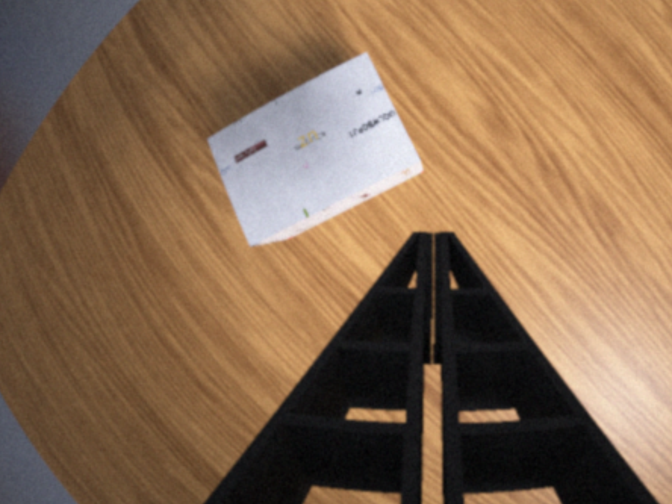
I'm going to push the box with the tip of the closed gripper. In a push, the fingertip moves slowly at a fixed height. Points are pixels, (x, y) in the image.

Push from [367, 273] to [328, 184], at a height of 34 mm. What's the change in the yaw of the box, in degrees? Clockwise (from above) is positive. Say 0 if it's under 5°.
0
